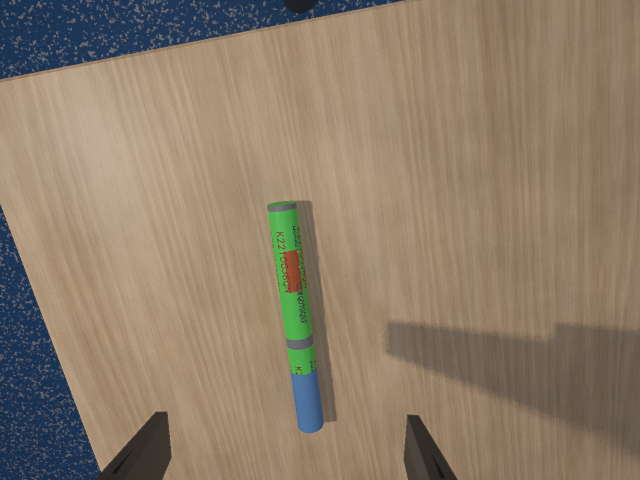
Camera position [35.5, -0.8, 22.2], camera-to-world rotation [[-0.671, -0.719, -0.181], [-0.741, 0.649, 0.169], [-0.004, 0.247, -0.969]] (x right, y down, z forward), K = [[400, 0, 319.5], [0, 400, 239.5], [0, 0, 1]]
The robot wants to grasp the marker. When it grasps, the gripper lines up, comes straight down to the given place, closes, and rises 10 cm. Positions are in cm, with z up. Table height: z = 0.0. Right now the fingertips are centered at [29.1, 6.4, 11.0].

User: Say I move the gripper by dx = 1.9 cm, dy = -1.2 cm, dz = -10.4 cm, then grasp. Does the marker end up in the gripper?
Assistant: Yes.

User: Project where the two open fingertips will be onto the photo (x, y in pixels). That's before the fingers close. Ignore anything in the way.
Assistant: [227, 270] and [364, 272]

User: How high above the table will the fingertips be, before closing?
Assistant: 0.6 cm

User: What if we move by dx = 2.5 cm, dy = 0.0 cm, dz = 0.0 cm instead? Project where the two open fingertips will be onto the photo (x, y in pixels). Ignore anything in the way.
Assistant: [112, 386] and [356, 389]
